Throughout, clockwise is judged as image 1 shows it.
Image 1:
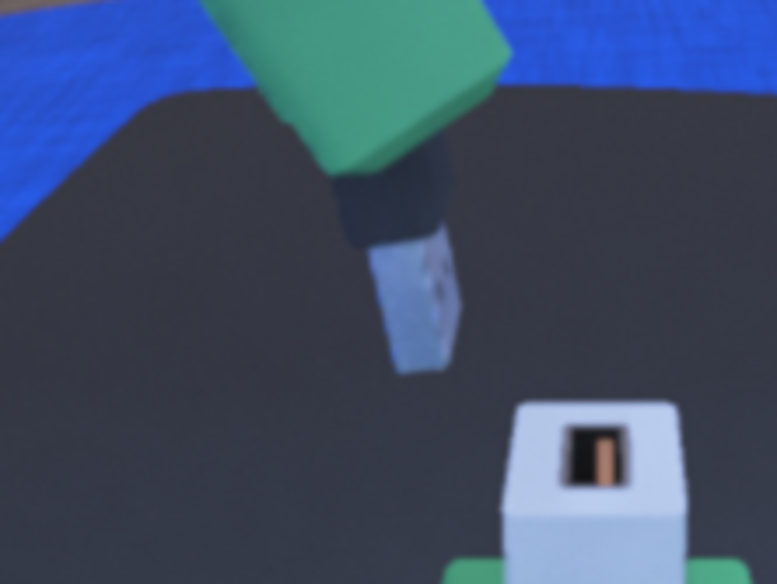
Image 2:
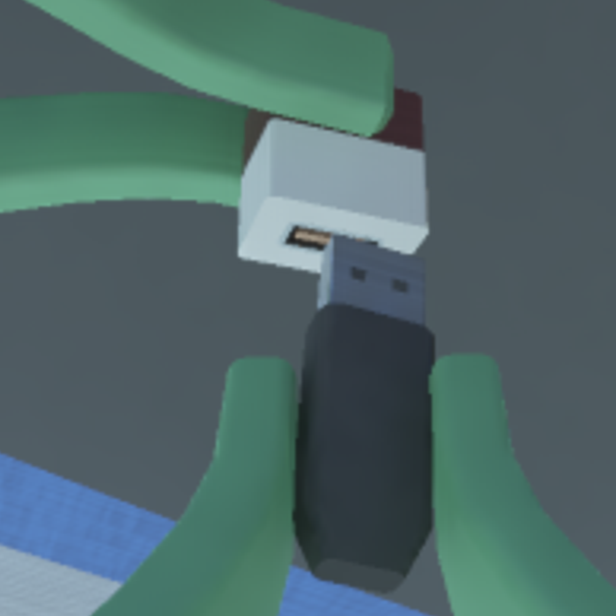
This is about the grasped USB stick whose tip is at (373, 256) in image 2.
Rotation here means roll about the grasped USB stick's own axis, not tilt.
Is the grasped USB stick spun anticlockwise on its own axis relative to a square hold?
no
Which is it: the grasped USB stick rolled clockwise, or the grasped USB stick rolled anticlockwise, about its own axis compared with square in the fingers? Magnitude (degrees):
clockwise, 22°
